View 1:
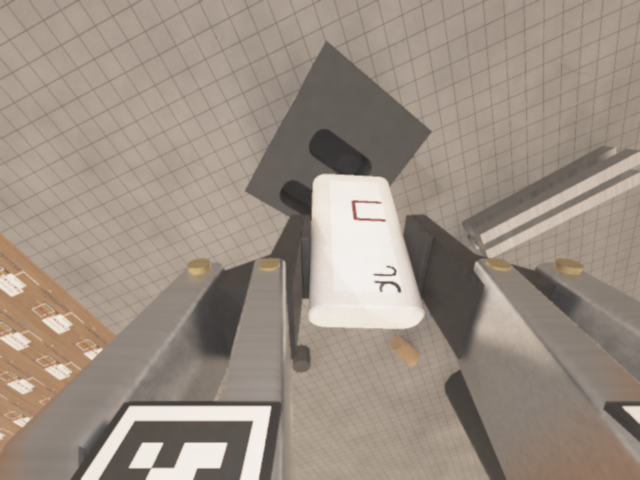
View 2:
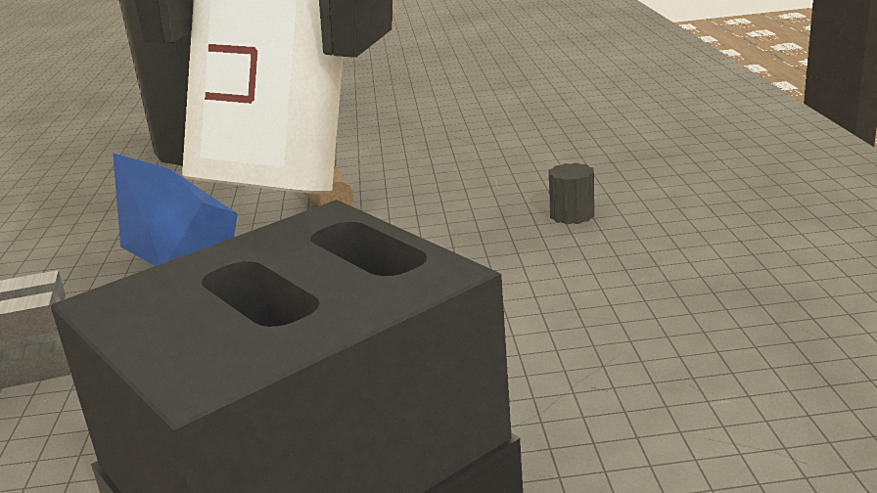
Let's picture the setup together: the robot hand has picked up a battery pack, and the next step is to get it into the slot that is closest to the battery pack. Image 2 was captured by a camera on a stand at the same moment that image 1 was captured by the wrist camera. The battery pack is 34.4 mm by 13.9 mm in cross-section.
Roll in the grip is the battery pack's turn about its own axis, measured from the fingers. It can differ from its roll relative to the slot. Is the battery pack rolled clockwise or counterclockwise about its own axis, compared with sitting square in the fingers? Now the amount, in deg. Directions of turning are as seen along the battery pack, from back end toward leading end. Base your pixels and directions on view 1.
4 degrees clockwise
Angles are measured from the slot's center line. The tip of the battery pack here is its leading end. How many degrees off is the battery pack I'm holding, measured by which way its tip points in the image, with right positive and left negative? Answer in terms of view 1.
4°
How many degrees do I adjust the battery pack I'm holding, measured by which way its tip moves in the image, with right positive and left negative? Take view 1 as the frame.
-4°
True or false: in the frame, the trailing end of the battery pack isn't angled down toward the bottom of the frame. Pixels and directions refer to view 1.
False
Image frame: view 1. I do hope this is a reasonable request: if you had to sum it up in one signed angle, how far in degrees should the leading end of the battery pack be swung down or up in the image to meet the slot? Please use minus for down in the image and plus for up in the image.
-21°
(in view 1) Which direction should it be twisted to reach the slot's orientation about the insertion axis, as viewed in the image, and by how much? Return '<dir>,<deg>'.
clockwise,31
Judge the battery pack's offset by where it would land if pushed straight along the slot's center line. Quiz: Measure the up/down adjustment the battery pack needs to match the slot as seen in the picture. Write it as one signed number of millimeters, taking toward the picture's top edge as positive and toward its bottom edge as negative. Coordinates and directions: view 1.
+10.0 mm
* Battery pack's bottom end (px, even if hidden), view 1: (350, 187)
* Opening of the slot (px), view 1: (341, 157)
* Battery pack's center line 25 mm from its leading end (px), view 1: (354, 226)
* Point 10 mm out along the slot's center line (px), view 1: (344, 161)
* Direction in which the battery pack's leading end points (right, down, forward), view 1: [0.00, -0.75, 0.66]
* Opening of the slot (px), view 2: (258, 291)
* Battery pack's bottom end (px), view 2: (256, 185)
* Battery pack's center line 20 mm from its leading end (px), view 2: (263, 94)
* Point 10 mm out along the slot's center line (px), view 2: (250, 251)
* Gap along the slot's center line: 21.3 mm
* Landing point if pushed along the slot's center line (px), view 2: (272, 270)
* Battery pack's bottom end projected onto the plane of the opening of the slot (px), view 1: (343, 177)
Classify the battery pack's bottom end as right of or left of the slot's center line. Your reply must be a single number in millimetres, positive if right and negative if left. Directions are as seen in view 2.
3.9
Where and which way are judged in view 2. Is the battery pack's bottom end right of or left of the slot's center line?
Right
